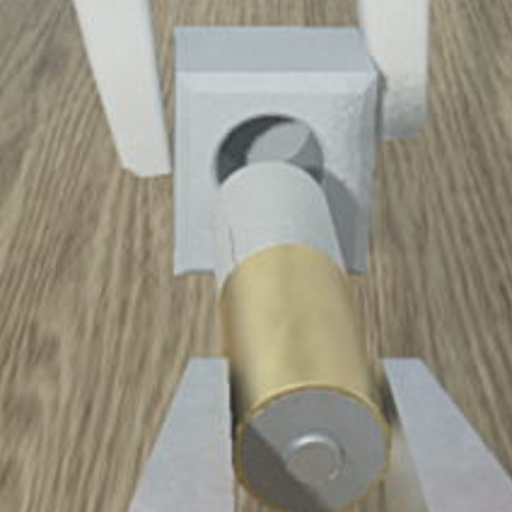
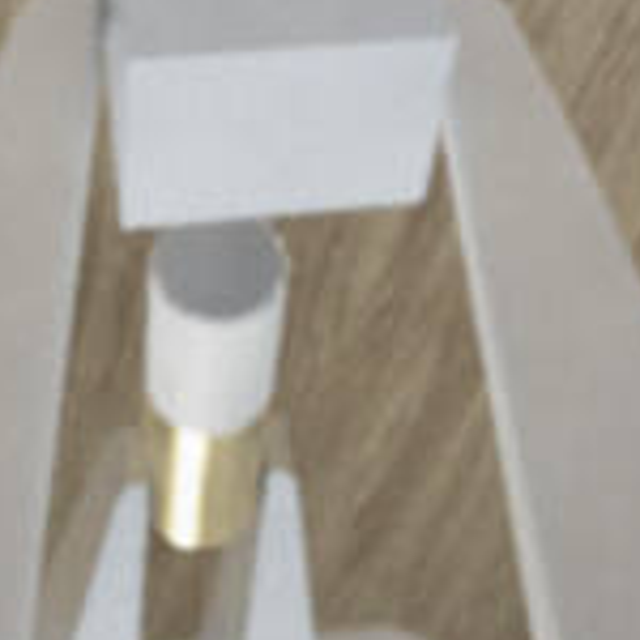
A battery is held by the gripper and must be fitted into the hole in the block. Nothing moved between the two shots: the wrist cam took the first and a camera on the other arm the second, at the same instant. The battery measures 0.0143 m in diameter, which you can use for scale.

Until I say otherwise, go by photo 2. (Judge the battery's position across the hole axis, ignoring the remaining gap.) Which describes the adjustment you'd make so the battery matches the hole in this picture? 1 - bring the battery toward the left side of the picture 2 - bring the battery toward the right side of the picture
2
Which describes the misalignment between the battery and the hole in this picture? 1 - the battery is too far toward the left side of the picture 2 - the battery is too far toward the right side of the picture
1
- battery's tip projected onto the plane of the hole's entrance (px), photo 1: (258, 153)
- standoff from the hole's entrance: 21 mm
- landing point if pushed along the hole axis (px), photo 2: (231, 134)
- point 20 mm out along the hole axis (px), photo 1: (282, 229)
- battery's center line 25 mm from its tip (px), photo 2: (208, 385)
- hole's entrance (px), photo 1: (270, 169)
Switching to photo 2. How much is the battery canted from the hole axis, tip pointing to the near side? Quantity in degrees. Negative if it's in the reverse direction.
1
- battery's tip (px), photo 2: (219, 261)
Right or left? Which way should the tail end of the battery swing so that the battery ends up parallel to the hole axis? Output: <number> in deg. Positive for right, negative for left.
0
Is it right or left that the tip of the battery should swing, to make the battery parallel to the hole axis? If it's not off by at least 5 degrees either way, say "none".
none
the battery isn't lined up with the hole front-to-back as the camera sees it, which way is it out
forward, toward the camera
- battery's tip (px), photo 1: (269, 214)
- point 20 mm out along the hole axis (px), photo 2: (233, 236)
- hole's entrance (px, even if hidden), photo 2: (245, 113)
